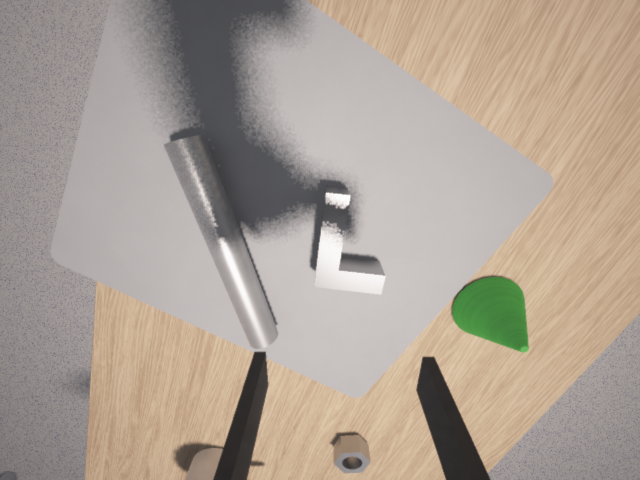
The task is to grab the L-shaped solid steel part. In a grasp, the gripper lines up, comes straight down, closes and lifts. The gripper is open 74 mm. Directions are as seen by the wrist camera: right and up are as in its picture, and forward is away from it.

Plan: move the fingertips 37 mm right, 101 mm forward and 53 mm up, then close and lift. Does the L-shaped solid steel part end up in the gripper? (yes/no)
no

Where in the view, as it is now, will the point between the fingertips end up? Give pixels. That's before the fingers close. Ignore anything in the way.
(377, 252)

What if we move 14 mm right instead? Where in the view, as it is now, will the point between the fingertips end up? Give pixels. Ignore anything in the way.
(372, 369)

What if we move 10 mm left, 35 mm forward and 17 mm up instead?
(322, 315)

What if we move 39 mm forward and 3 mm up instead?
(337, 336)

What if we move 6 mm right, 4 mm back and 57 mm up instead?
(356, 254)
